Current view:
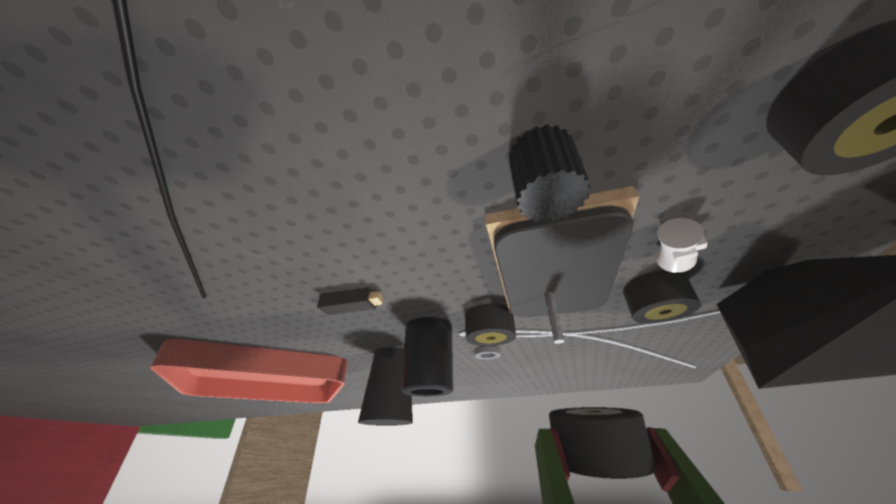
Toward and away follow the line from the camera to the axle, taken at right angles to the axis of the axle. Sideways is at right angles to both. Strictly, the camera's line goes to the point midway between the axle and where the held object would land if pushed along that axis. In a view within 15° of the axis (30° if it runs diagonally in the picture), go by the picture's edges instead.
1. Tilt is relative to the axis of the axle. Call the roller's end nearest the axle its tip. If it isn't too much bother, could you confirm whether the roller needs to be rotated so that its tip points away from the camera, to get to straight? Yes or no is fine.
Yes

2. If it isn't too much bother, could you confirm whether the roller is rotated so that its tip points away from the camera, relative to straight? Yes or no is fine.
No

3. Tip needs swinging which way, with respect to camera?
Away from the camera.

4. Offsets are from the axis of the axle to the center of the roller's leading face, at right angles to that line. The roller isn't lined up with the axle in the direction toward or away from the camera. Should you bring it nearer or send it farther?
Farther

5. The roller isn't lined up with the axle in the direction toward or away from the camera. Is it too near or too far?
Too near

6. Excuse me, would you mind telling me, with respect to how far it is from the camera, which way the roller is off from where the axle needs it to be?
Too near the camera

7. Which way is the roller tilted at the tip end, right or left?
Right

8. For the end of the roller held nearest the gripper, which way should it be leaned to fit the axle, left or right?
right

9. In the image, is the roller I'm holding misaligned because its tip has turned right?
Yes

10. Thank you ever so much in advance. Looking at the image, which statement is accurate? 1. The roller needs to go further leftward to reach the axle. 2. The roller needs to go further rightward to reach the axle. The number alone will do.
1

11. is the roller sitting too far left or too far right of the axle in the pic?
too far right

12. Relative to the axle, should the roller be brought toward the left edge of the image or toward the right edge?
It should be brought toward the left edge.
